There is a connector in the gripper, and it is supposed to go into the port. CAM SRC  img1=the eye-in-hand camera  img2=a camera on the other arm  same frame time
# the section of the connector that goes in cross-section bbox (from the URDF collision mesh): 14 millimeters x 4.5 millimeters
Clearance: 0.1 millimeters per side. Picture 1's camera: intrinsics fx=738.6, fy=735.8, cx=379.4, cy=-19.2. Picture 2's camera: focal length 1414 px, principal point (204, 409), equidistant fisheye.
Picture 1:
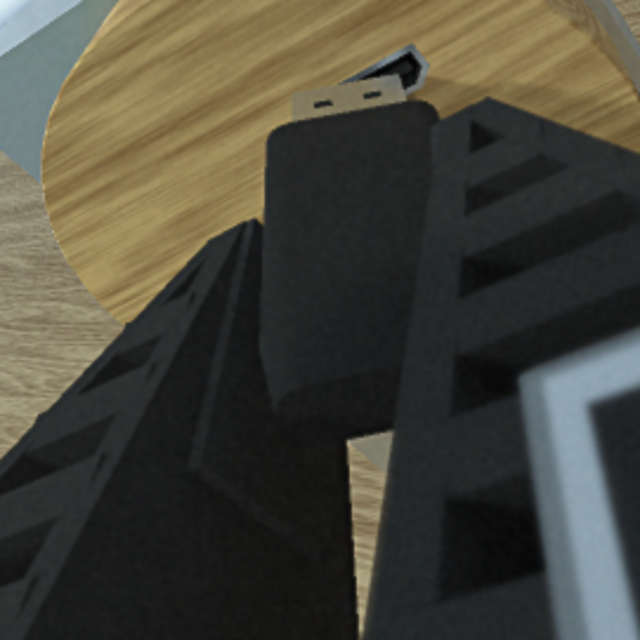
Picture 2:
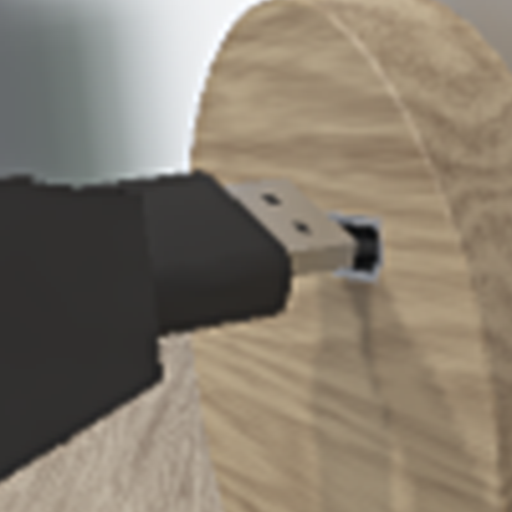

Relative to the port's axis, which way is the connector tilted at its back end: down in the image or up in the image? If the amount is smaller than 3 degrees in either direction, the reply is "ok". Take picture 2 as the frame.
ok
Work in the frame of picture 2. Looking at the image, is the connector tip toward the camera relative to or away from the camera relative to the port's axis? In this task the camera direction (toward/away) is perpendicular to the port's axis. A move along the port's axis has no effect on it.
Away
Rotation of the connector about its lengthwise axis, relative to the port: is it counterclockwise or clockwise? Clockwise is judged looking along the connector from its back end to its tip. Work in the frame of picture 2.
Clockwise
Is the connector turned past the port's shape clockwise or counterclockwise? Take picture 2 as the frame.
clockwise
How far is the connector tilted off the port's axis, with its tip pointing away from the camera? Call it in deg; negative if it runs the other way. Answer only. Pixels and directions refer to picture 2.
+10
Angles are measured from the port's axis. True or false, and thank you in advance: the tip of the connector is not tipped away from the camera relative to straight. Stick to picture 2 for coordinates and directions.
False
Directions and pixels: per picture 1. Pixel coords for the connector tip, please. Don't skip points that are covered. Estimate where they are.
(347, 97)
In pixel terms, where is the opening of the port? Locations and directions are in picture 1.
(375, 88)
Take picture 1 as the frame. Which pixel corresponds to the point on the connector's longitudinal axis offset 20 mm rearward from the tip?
(363, 195)
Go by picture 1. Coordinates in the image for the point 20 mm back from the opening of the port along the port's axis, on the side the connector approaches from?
(370, 197)
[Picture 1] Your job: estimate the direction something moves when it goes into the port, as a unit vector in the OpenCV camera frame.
[0.02, -0.48, 0.88]
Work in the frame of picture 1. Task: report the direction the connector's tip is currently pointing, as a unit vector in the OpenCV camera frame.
[-0.13, -0.38, 0.92]
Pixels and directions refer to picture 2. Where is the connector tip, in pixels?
(318, 227)
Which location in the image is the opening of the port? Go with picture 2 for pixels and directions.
(351, 246)
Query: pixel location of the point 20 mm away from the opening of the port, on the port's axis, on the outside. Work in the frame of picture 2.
(161, 274)
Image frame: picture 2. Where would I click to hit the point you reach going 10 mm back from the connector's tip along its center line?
(233, 240)
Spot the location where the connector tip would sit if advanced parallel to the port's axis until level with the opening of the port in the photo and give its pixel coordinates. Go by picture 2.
(338, 224)
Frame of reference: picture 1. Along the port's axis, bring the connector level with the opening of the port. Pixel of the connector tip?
(348, 86)
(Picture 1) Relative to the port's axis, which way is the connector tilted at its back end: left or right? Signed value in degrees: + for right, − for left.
+8
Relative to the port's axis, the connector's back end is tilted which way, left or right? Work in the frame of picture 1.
Right
